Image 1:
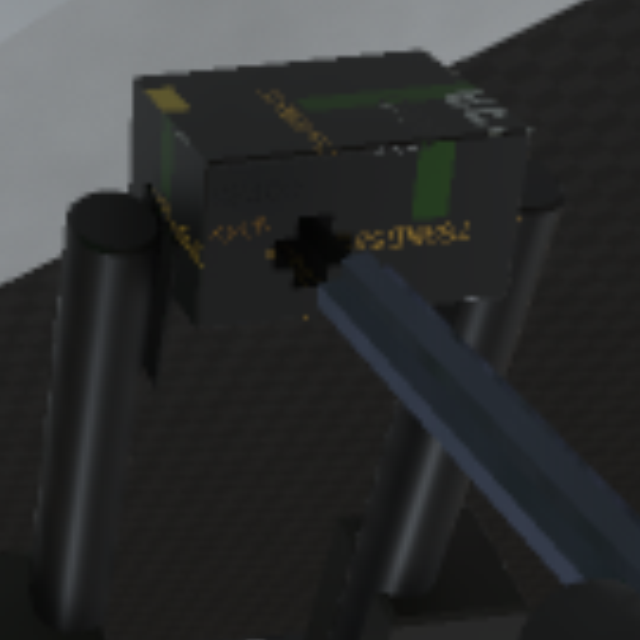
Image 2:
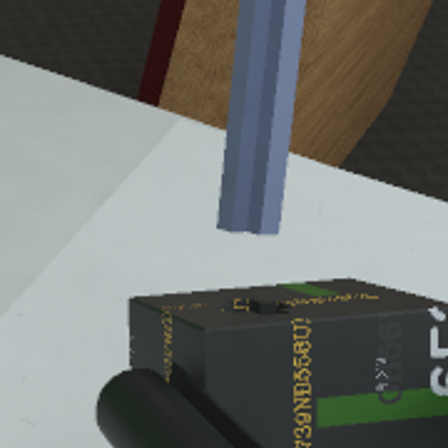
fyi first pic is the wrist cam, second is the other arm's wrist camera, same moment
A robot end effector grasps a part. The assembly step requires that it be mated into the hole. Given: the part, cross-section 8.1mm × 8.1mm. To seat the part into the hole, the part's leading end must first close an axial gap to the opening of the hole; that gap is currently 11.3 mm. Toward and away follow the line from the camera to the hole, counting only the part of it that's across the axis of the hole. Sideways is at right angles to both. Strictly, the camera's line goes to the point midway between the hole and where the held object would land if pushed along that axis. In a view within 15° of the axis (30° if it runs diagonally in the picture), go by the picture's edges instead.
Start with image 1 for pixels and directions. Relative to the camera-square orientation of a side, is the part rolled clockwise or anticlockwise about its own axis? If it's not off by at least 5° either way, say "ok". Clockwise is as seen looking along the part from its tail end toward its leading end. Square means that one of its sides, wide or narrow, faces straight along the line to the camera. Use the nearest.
Clockwise
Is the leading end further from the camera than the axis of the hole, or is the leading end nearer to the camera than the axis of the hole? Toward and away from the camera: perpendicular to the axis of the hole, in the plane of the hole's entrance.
Nearer
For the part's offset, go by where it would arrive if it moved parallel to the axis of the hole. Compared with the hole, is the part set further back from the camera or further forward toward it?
Further forward
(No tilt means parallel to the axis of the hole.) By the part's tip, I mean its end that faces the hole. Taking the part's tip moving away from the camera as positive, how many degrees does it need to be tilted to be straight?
6°
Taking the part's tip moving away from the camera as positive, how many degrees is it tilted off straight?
-6°
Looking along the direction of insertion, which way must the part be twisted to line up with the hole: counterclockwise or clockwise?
clockwise
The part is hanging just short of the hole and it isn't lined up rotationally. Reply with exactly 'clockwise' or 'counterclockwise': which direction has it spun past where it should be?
counterclockwise
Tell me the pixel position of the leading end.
(354, 286)
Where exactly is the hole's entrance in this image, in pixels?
(312, 251)
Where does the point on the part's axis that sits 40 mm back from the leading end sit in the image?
(575, 522)
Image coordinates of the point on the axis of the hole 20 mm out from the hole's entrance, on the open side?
(388, 336)
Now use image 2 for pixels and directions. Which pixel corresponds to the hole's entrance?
(255, 306)
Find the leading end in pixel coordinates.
(247, 229)
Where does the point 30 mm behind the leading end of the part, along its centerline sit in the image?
(270, 21)
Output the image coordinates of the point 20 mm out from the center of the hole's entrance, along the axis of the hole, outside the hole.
(253, 171)
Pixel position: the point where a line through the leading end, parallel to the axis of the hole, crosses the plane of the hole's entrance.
(249, 304)
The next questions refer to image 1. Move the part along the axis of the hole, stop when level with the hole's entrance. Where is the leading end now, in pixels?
(312, 240)
